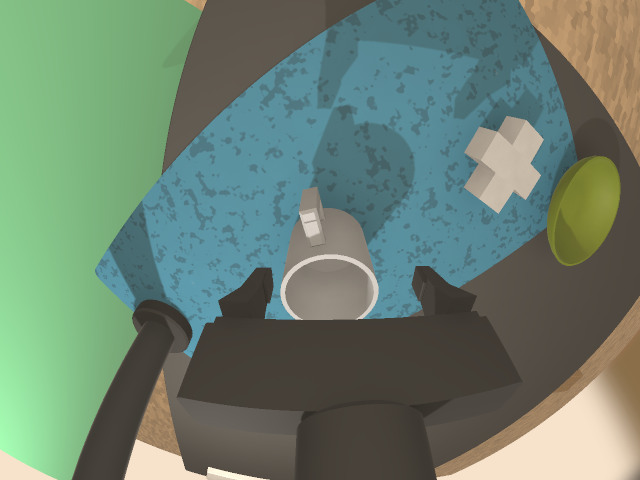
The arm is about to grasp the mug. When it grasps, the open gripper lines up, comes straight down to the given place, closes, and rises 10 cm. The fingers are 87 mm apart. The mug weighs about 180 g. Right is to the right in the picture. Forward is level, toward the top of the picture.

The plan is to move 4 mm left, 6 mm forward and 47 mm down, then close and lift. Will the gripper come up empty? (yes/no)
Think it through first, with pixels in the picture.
Open fingertips: [276, 231] and [392, 231]
Their height above the table: 52 mm
Way in: clear.
The fingers overlap it by 27 mm from their tips.
Width at the pads: 39 mm
Once gripped, the pads press on it head-on.
Weight: about 180 g
Center of mass: [326, 255], 29 mm horizontally from the middle of where it's gripped
The pads can hold that.
Answer: no

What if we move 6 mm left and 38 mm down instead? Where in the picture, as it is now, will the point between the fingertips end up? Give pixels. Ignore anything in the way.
[331, 245]

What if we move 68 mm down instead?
[338, 226]
